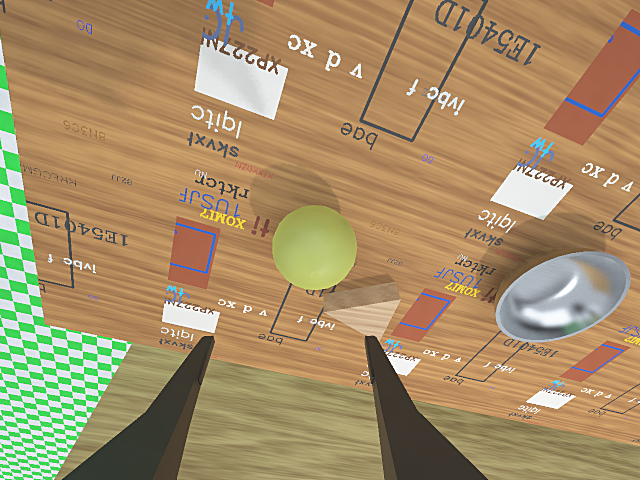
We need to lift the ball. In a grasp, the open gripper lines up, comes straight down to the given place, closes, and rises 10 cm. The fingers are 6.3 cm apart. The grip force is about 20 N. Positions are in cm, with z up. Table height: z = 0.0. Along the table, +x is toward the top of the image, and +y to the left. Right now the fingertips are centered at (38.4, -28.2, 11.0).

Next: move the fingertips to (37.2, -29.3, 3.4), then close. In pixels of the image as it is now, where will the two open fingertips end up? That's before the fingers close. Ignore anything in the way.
(266, 252) and (365, 253)

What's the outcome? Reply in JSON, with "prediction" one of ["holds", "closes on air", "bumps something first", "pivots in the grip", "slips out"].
{"prediction": "holds"}
